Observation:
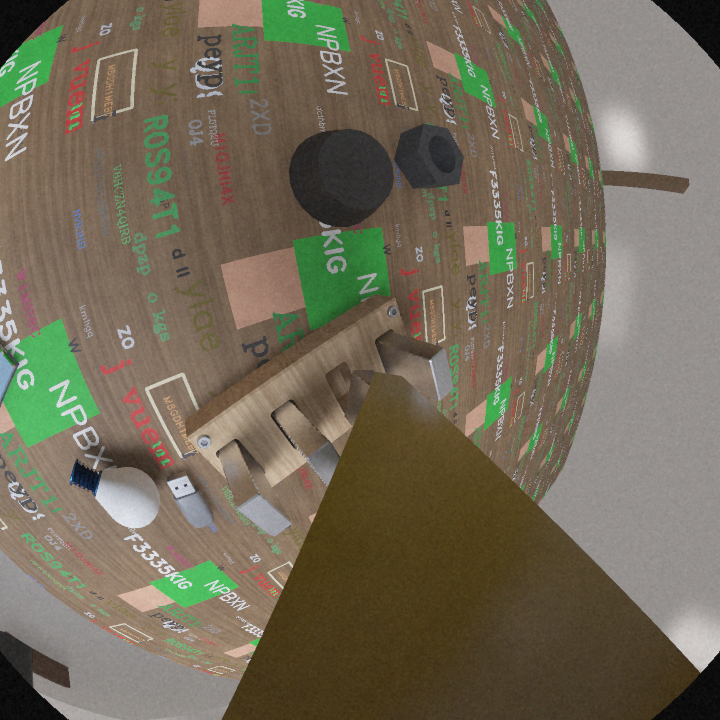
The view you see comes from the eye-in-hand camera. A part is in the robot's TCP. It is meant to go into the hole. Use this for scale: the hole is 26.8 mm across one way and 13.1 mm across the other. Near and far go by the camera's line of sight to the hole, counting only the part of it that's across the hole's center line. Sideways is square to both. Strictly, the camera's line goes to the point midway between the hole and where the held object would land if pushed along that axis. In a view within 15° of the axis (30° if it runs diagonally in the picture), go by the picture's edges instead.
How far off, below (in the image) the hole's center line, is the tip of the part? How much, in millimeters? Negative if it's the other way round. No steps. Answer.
-1.3
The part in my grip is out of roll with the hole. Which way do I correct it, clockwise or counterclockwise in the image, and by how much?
Counterclockwise, by 34°.
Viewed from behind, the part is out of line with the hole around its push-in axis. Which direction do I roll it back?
Counterclockwise
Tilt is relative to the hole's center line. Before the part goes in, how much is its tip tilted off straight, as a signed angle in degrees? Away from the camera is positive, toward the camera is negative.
+5°
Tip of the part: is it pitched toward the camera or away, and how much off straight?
Away, 5°
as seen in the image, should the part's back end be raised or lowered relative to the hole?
it should be raised.
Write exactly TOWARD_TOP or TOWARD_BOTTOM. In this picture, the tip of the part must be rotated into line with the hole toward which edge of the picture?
TOWARD_BOTTOM
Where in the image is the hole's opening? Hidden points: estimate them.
(344, 388)
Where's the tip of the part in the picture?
(358, 393)
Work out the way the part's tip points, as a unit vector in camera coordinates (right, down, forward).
[-0.43, -0.34, 0.84]
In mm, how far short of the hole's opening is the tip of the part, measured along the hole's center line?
11.2 mm
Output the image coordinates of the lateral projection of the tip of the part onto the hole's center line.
(357, 396)
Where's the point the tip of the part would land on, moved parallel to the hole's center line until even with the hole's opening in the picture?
(345, 385)
